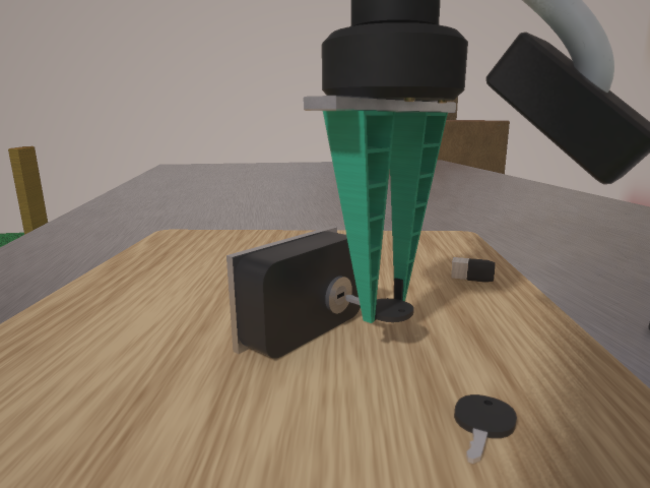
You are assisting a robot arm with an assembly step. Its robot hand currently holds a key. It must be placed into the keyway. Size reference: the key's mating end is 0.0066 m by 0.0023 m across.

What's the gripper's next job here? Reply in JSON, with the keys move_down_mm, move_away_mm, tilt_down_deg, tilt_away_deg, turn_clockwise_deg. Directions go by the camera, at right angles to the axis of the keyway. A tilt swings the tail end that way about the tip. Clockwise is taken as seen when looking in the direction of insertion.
{"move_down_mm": 0.1, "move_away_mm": 0.1, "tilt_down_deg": 0, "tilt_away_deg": 0, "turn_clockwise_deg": 0}
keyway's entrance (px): (340, 295)
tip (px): (346, 296)
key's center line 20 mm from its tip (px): (372, 304)
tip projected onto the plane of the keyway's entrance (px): (340, 295)
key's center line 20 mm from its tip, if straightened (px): (372, 304)
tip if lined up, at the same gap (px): (346, 296)
